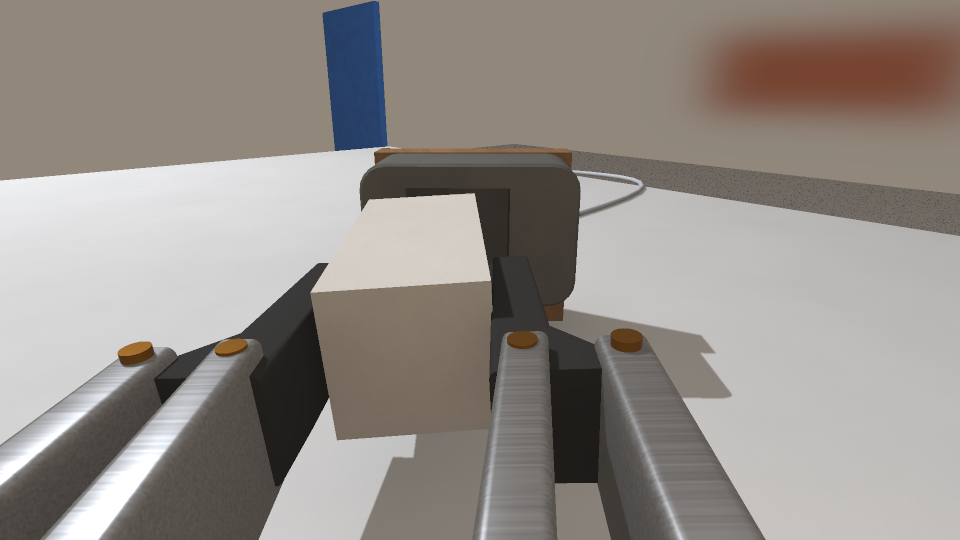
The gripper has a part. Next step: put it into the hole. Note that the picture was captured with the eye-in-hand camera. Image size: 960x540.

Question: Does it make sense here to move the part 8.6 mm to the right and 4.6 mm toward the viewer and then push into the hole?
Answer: Not yet. Tilt the part's rear end 5° to the left, pivoting on its tip. Roll it 3° clockwise, as seen from its rear end. Then make that move, and guide it straight in.
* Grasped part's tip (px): (426, 246)
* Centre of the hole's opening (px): (458, 238)
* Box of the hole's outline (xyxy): [405, 188, 510, 286]
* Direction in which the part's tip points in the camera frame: [-0.05, -0.35, 0.94]
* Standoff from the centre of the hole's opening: 3.2 mm
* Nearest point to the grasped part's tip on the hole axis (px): (457, 241)
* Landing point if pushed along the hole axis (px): (427, 243)
